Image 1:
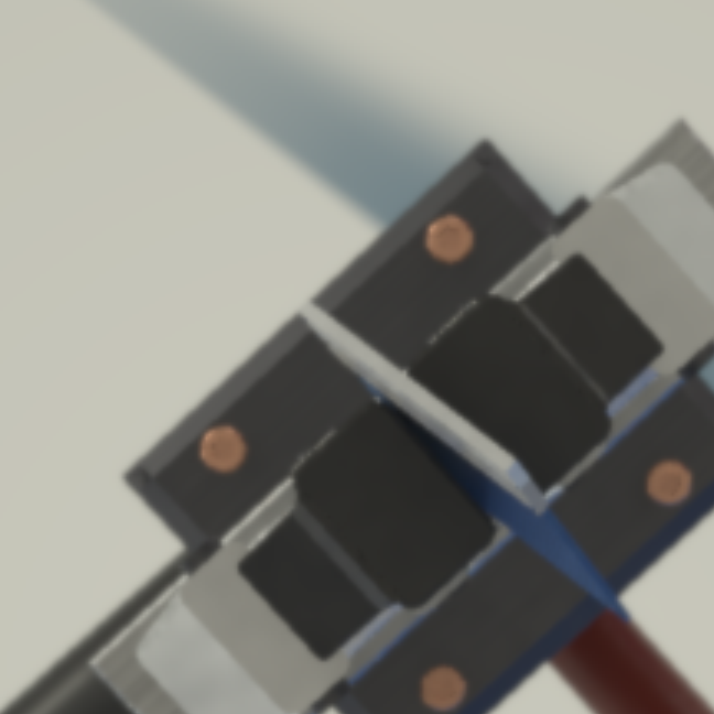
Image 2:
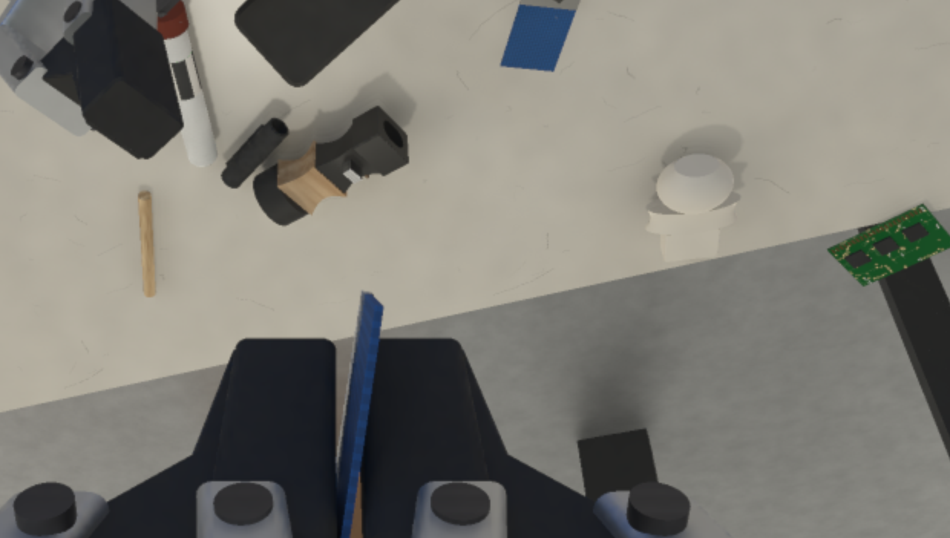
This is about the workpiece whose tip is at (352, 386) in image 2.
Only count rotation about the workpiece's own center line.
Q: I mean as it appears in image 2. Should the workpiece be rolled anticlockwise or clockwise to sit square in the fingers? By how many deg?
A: 8 deg anticlockwise
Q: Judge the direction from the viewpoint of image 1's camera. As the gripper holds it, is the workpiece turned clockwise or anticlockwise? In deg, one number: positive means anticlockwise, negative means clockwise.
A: 8
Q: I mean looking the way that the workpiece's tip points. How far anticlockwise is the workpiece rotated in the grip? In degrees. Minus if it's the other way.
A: -8
